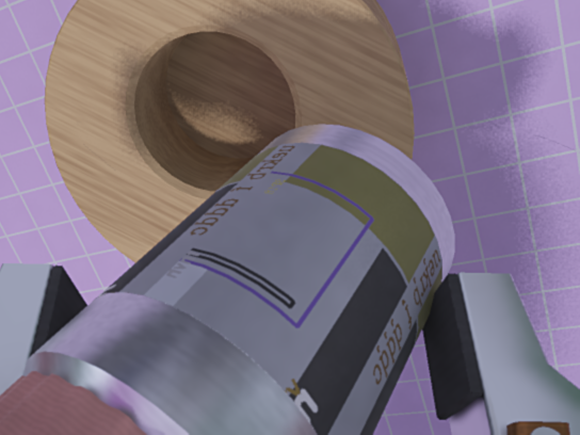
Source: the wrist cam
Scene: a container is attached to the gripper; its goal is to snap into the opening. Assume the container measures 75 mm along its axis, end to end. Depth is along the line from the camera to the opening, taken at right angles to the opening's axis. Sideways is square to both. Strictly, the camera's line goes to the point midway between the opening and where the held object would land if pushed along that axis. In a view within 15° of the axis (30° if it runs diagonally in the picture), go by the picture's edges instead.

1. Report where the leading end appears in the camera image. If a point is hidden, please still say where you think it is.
x=347, y=216
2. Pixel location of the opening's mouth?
x=210, y=118
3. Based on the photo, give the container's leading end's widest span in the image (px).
198
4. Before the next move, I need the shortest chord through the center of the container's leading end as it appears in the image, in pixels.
143
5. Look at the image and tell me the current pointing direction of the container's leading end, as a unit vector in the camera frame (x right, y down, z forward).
[0.54, -0.49, 0.68]
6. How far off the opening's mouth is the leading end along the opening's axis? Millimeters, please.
45.1 mm
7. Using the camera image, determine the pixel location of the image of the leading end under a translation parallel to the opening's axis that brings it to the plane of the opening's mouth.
x=354, y=140
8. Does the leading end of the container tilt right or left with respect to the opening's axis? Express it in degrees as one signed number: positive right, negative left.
15
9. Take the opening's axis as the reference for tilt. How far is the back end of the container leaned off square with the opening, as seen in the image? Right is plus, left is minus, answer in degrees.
-15°
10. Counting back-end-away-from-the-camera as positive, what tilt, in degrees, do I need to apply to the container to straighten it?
-18 degrees
